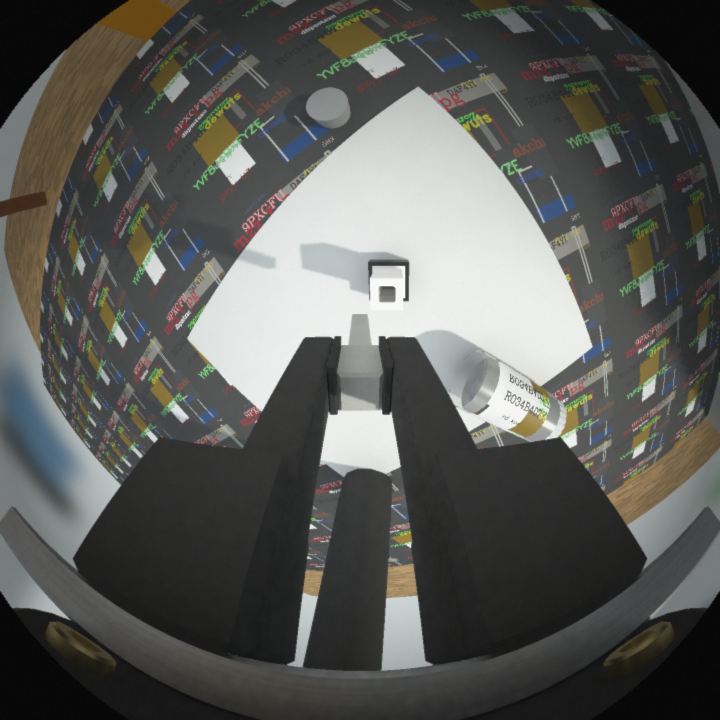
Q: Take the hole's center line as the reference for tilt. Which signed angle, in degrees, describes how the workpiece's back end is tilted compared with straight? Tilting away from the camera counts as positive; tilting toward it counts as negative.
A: -7°
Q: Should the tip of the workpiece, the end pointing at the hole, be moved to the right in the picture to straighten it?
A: Yes
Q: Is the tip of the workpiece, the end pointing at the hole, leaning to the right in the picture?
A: No
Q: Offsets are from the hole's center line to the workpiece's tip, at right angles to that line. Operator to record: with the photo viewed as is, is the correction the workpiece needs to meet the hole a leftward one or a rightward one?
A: Rightward
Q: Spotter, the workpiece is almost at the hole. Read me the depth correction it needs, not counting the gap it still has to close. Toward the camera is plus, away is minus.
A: +14.1 mm
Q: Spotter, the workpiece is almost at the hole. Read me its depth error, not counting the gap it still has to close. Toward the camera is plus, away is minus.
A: -14.1 mm
